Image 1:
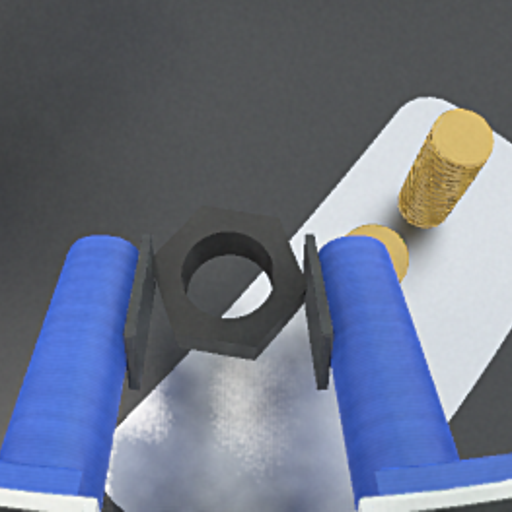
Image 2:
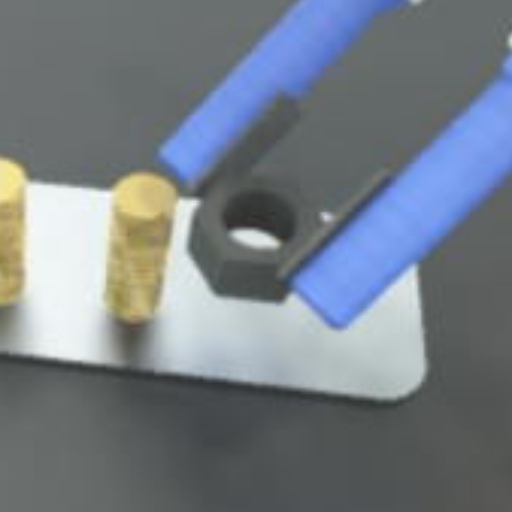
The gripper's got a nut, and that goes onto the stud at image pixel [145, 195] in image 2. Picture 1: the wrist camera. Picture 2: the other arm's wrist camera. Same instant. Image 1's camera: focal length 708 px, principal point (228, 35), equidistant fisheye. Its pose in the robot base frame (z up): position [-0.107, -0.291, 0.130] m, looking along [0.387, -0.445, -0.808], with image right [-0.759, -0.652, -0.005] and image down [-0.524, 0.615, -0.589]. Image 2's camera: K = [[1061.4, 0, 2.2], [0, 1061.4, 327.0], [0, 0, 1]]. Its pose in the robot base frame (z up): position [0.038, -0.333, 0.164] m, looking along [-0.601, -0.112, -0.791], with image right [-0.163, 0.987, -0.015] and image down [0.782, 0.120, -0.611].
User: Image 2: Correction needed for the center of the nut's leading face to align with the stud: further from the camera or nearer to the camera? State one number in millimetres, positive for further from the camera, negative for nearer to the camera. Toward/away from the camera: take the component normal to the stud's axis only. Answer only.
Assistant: 12
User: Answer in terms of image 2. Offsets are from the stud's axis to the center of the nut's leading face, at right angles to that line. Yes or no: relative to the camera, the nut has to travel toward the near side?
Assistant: No
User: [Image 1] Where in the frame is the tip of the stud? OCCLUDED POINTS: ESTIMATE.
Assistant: (373, 257)
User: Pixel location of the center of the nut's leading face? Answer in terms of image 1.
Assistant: (229, 294)
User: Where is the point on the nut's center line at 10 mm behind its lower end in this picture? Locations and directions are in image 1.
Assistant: (227, 274)
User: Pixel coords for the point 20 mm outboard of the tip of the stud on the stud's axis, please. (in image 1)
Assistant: (400, 209)
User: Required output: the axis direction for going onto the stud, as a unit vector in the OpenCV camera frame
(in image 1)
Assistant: [0.00, 0.59, 0.81]
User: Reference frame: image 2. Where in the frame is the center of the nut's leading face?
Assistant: (249, 258)
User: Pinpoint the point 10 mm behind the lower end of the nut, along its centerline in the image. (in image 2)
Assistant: (260, 218)
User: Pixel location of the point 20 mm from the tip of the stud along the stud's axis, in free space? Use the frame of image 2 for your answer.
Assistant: (155, 110)
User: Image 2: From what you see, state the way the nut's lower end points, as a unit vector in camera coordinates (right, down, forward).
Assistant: [0.02, 0.59, 0.81]
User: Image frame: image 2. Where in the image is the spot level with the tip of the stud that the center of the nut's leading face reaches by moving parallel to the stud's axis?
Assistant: (249, 261)
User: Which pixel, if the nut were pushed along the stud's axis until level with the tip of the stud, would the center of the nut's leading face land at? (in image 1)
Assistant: (229, 295)
